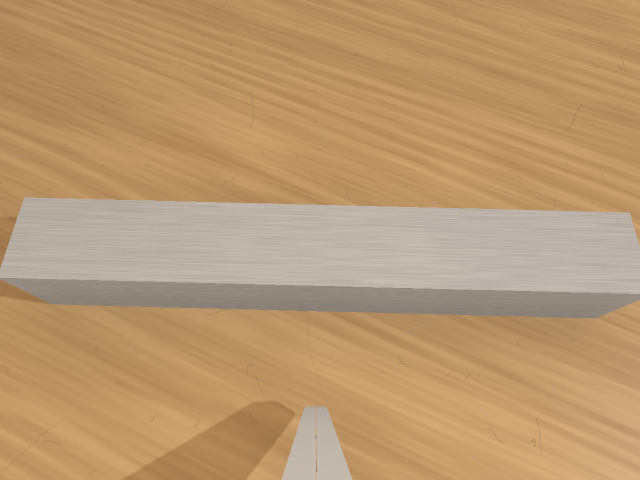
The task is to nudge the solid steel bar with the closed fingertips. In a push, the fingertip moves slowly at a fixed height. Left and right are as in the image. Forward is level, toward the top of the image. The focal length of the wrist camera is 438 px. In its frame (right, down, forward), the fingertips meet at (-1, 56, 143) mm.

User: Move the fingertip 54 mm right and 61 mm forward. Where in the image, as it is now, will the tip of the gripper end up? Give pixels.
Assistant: (456, 241)

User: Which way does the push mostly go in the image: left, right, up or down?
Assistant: up

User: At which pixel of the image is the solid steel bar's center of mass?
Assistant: (324, 261)

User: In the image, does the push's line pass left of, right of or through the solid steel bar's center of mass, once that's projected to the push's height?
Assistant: Right of it

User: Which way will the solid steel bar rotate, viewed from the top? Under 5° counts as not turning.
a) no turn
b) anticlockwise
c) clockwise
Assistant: b

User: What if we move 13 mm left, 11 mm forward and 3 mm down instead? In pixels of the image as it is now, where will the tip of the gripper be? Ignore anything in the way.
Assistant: (277, 377)

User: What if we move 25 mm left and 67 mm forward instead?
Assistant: (251, 225)
